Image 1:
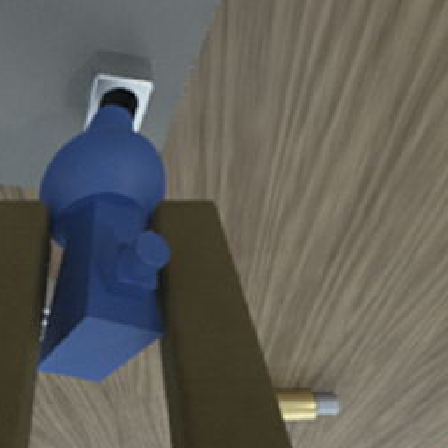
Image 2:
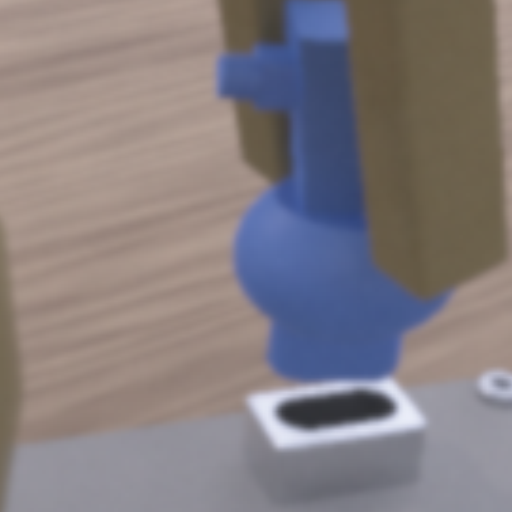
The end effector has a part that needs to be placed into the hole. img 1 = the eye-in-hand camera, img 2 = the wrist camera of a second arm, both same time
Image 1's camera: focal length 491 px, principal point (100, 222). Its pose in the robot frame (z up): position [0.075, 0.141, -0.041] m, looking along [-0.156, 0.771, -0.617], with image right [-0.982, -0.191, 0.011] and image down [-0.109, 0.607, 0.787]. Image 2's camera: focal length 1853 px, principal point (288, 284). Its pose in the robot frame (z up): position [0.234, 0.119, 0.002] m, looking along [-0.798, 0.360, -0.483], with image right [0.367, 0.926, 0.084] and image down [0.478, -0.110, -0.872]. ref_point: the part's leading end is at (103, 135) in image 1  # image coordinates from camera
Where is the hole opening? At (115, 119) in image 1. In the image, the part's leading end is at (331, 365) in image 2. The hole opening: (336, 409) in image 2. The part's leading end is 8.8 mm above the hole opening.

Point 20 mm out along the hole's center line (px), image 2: (352, 269)
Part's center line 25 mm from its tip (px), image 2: (359, 184)
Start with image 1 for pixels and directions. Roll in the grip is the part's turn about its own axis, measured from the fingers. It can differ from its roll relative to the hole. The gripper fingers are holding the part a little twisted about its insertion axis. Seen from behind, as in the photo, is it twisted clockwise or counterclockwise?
Clockwise
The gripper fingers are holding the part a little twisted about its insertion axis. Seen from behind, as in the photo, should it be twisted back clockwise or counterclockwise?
Counterclockwise
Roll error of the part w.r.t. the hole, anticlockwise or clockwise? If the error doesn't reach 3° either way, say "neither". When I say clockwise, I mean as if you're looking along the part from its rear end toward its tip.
Clockwise
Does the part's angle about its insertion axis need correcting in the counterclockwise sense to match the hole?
Yes.
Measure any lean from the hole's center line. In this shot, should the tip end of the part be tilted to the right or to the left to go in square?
It should be tilted to the left.
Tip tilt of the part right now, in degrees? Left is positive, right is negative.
-3°
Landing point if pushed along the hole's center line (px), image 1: (102, 106)
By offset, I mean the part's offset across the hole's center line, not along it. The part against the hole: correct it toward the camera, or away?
away
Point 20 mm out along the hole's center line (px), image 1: (118, 189)
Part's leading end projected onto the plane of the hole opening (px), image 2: (324, 426)
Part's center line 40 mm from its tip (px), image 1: (95, 321)
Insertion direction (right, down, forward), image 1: [-0.01, -0.79, 0.62]
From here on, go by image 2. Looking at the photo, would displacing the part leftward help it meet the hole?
No
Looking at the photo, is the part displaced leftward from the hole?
Yes
